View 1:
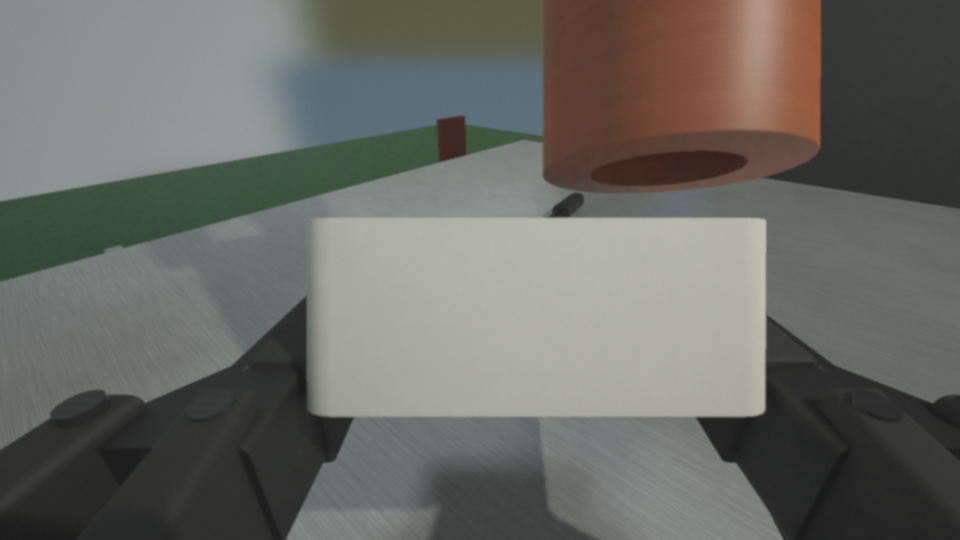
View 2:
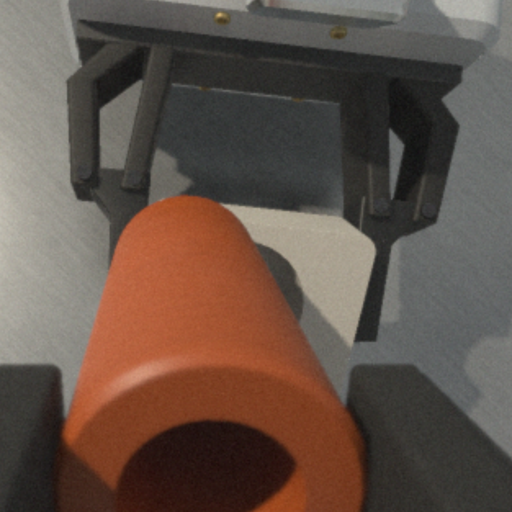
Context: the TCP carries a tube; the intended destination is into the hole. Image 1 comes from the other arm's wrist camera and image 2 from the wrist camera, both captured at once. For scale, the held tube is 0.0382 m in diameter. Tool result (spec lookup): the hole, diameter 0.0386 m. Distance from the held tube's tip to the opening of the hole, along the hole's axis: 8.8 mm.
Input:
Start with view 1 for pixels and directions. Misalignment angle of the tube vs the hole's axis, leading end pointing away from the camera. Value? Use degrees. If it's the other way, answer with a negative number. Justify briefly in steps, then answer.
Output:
Leading end at (662, 171)
20 mm back along its center line: (662, 46)
If it were straight, that would be at (662, 46)
The difference has a component of 0.0 px away from the camera
At about 3.62 px/mm, that's 0.0 / 3.62 = 0.0 mm
Its tail end leans asin(0.0 / 20) = 0° that way
Answer: 0
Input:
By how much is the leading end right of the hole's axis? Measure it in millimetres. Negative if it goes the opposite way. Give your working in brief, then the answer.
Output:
Leading end at (662, 171), hole at (546, 233)
Gap along the axis ≈ 8.8 mm
Pushed straight in, it lands at (662, 226)
Its miss has a component of 114.6 px right
Scale that way ≈ 5.88 px/mm
Offset = 114.6 / 5.88 = 19.5 mm
Answer: 19.5
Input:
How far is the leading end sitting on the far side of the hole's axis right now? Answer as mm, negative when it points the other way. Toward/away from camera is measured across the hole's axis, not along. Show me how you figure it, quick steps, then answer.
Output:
View 1: leading end at (662, 171), hole at (546, 233)
View 2: leading end at (184, 268), hole at (236, 306)
Let g be the gap along the axis, d the offset away from view 1's camera, and s the offset to the right in view 1
s ≈ 19.5 mm
In view 1 it looks 9.6 mm out along the axis: 1.0 g - 0.08 d + 0.01 s = 9.6
In view 2 it looks -14.0 mm out along the axis: 0.35 g + 0.71 d - 0.61 s = -14.0
Solving: g = 8.8 mm, d = -7.3 mm
Answer: -7.3
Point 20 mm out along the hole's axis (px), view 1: (546, 128)
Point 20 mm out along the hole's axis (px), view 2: (245, 332)
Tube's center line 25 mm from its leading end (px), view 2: (188, 298)
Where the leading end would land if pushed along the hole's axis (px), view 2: (184, 259)
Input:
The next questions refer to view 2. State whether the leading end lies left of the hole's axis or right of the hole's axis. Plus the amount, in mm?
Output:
Left, 11.6 mm
